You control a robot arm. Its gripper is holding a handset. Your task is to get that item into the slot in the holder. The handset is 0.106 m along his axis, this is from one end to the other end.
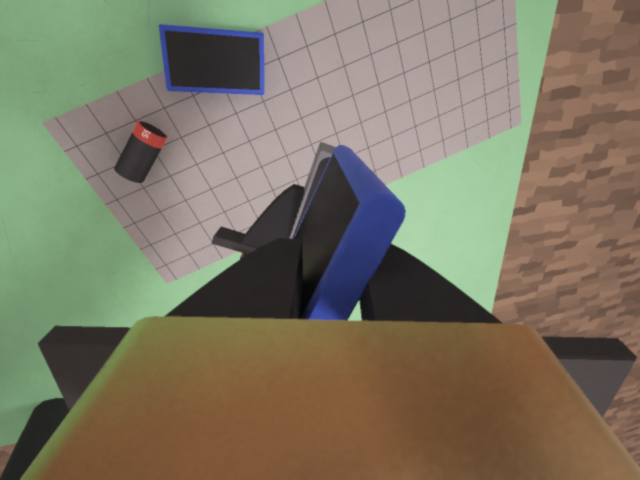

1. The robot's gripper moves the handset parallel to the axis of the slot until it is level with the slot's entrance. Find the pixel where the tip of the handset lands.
[320, 185]

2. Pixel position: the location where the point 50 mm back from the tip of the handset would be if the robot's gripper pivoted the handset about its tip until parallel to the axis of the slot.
[322, 242]

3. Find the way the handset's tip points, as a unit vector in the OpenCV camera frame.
[-0.03, -0.36, 0.93]

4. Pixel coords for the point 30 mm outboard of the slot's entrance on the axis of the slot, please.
[315, 229]

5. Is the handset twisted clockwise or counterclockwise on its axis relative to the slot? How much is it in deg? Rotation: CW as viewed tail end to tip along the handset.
Clockwise, 5°

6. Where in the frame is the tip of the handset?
[321, 200]

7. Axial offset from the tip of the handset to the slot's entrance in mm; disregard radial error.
27.1 mm

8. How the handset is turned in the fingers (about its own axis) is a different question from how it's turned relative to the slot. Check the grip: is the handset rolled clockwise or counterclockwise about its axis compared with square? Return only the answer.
Clockwise

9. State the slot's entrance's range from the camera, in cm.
22.4 cm

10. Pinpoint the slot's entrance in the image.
[316, 209]

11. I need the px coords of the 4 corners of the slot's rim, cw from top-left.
[322, 153], [347, 163], [310, 257], [288, 250]

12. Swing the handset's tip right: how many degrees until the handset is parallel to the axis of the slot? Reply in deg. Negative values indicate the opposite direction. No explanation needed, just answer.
+2

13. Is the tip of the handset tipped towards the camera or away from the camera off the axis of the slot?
Away

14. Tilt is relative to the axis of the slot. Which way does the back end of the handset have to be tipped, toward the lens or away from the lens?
Away from the lens

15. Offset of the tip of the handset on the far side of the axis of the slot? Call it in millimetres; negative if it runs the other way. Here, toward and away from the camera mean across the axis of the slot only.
-15.7

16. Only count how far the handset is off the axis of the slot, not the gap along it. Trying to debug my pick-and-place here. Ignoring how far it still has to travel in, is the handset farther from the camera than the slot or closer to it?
Closer

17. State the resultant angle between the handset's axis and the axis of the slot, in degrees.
6°
